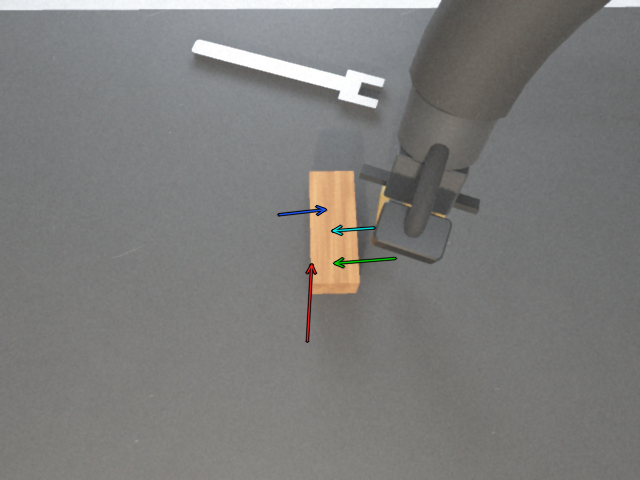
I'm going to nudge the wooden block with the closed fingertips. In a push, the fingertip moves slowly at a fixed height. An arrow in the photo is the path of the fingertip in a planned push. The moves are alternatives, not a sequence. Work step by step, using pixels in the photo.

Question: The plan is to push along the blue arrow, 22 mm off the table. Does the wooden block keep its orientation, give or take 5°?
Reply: Center of mass: (332, 232)
Path: (278, 214) to (325, 209)
Looking along the push, its line passes 24 mm left of the center of mass.
Pushing on the left turns it clockwise.
Answer: No.

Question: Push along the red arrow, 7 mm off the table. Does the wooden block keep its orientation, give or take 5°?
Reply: Center of mass: (332, 232)
Path: (307, 341) to (311, 265)
Looking along the push, its line passes 19 mm left of the center of mass.
Pushing on the left turns it clockwise.
Answer: No.
